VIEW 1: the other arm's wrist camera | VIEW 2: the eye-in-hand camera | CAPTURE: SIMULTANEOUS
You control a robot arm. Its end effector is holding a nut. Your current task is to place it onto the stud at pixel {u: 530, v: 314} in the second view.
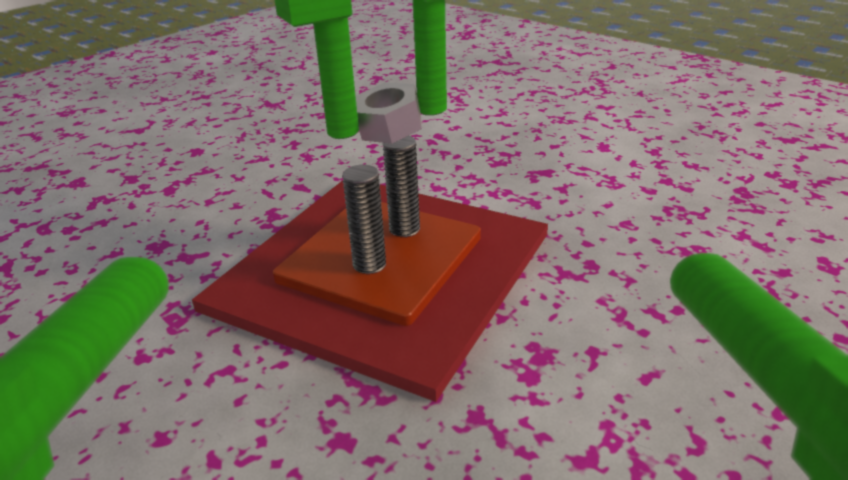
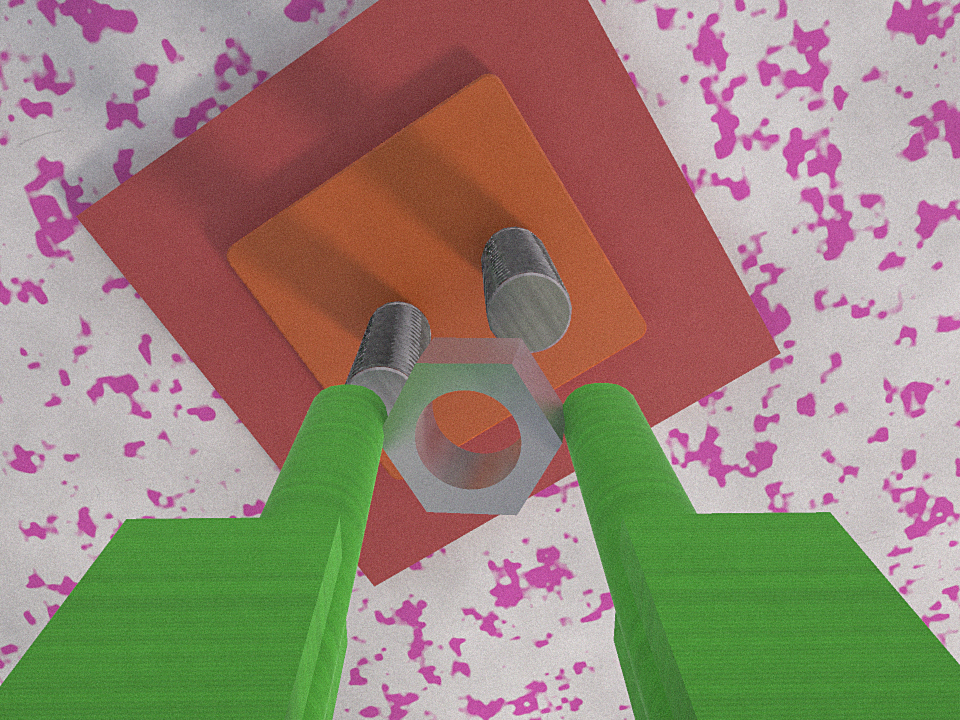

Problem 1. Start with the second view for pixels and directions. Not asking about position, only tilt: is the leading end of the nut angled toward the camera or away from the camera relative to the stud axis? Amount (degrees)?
Away, 2 deg

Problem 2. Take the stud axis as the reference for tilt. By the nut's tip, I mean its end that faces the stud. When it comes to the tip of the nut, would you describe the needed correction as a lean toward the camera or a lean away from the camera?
Toward

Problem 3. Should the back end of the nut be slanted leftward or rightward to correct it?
It should be slanted rightward.

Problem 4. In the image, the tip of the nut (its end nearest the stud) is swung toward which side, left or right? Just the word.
right

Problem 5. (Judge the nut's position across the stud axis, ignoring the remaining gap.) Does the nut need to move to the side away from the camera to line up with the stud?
No

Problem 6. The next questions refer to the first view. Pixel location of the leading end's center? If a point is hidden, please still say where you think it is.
[391, 126]

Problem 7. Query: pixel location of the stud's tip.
[399, 141]

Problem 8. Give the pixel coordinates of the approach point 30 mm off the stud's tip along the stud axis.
[395, 77]

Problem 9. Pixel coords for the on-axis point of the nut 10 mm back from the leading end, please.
[386, 105]

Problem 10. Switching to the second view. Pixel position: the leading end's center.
[480, 408]

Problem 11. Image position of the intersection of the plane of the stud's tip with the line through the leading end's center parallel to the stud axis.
[479, 379]

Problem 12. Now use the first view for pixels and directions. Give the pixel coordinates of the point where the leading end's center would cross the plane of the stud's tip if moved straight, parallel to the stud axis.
[393, 156]
